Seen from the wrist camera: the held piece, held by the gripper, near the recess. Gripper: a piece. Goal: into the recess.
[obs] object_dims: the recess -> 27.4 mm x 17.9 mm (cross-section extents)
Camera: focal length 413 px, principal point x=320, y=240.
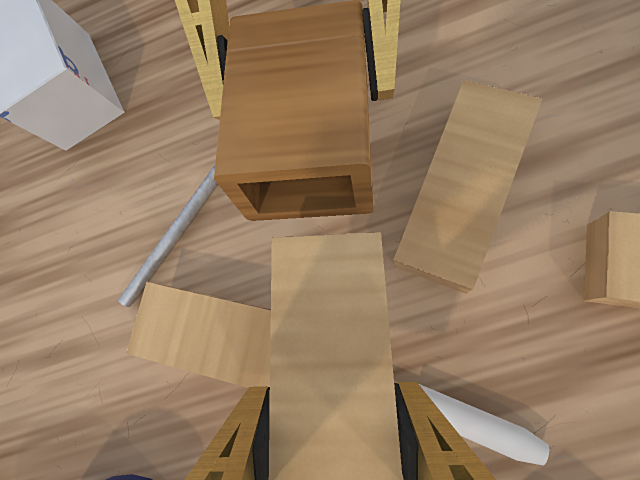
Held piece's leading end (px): x=327, y=246
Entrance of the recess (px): x=300, y=196
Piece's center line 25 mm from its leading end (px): x=331, y=346
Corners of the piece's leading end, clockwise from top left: x=271, y=237, x=380, y=231, x=376, y=254, x=282, y=258
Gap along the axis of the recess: 0.0120 m
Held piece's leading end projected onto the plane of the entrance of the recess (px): x=327, y=203
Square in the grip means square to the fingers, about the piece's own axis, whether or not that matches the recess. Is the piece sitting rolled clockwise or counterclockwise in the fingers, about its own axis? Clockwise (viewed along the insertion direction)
Counterclockwise
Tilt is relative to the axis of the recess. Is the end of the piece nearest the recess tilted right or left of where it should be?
left
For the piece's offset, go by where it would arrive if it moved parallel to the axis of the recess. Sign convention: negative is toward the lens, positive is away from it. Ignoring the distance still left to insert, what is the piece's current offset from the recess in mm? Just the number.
4.3
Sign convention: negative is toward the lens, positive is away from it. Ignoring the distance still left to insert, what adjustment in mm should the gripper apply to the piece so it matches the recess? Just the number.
-4.3
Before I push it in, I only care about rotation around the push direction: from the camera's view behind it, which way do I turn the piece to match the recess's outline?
Counterclockwise
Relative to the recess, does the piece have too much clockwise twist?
Yes.
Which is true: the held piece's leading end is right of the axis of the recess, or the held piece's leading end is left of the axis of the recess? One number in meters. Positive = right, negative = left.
+0.0071
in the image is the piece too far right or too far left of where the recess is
too far right
